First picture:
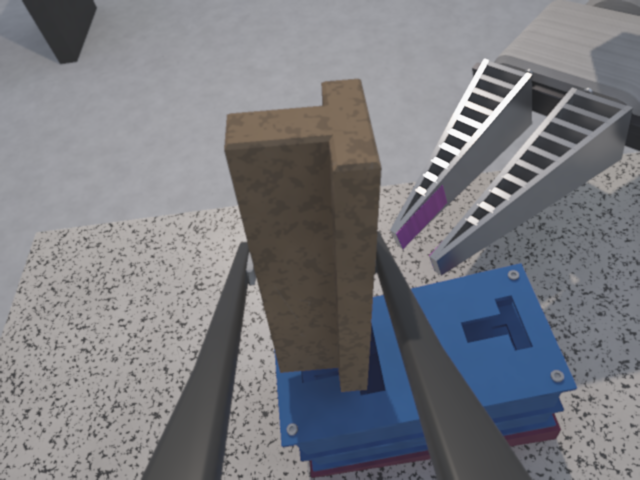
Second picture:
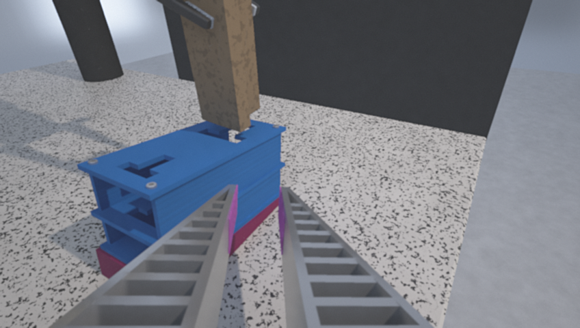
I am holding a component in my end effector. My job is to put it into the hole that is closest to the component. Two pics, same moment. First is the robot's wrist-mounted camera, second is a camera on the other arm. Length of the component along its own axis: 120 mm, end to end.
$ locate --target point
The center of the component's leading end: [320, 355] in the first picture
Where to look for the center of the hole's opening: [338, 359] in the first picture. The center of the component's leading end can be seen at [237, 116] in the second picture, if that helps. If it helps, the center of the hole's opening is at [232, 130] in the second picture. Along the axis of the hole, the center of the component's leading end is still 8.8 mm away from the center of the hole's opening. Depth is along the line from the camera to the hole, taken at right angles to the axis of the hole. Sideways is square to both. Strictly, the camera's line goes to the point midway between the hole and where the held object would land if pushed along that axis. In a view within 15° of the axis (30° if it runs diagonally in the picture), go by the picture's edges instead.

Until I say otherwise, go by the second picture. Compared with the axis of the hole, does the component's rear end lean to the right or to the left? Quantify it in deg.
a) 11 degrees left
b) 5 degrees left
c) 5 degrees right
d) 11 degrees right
b

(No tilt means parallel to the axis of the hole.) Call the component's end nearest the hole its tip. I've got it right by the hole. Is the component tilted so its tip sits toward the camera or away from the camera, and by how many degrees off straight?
Tip away from the camera, 11°

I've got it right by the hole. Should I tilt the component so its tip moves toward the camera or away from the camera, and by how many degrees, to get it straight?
Tip toward the camera, 11°

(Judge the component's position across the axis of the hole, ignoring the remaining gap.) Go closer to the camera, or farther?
Closer.

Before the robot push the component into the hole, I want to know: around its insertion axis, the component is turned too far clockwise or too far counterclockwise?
Too far clockwise

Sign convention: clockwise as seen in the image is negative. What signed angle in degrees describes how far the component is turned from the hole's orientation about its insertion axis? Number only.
-2

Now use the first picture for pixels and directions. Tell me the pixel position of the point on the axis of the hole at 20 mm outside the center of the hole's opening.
[328, 341]

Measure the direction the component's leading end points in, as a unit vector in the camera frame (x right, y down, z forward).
[0.05, 0.64, 0.77]

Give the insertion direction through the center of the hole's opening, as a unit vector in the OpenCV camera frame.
[0.23, 0.56, 0.79]

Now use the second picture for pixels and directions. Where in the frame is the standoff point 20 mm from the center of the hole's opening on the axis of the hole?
[231, 102]

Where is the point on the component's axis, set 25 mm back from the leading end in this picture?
[233, 82]

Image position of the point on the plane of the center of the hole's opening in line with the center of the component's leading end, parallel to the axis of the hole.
[238, 128]

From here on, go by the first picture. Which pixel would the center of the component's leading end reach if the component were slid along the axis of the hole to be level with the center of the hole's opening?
[325, 362]

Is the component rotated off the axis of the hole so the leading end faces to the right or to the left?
left

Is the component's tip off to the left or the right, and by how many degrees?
The left, 12°
